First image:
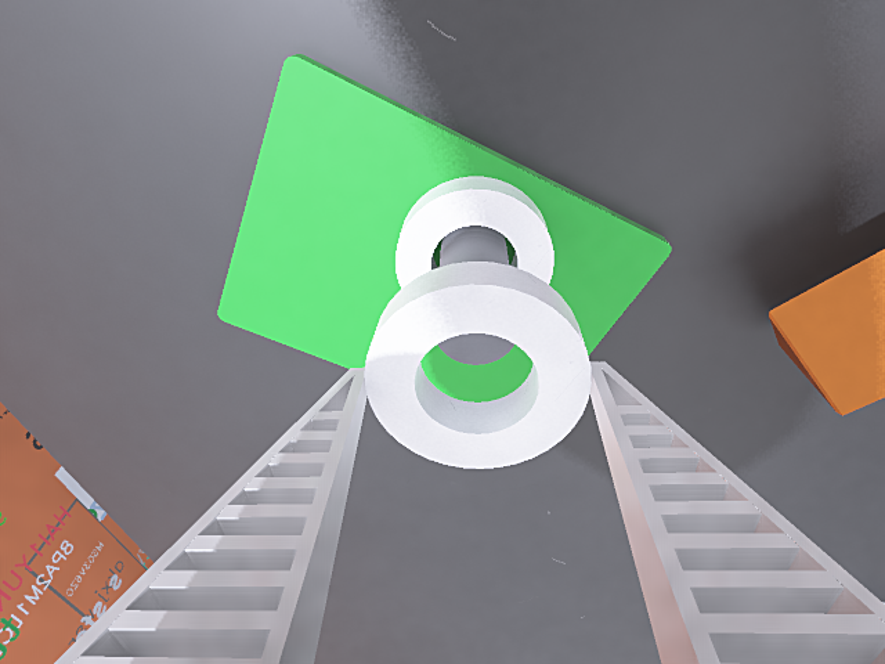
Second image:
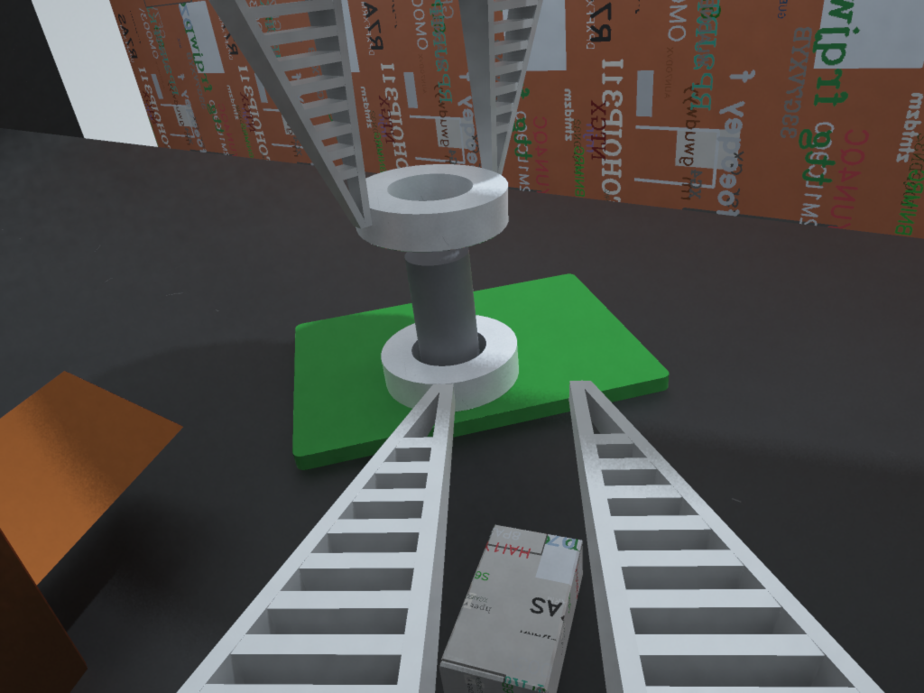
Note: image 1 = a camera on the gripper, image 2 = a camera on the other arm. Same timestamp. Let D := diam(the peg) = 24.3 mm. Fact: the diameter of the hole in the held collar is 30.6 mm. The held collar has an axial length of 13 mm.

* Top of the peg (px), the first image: [476, 331]
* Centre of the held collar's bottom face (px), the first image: [476, 357]
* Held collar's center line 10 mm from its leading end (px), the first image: [476, 379]
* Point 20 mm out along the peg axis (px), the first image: [477, 375]
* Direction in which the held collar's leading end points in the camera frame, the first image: [0.06, -0.51, 0.86]
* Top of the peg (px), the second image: [436, 252]
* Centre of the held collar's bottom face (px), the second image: [432, 222]
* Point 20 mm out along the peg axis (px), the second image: [429, 200]
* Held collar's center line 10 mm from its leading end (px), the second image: [430, 195]
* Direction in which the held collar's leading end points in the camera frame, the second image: [0.04, 0.85, 0.52]
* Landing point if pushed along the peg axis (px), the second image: [436, 252]
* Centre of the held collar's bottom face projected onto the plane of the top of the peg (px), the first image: [475, 331]

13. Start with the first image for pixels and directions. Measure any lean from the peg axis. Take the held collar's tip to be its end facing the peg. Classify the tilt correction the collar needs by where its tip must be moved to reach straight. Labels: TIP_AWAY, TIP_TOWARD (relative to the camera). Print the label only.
TIP_TOWARD

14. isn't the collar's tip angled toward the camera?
no

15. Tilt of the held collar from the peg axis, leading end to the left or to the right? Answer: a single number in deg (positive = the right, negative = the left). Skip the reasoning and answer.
1

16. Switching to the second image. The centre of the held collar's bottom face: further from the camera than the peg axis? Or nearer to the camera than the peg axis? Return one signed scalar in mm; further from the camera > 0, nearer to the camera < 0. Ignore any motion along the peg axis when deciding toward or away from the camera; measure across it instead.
0.2

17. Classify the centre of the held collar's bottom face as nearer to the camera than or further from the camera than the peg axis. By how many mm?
Further, 0.2 mm

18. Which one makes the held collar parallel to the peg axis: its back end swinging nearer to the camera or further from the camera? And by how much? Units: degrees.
Further, 2°

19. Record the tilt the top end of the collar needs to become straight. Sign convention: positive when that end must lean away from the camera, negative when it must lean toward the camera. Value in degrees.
2°
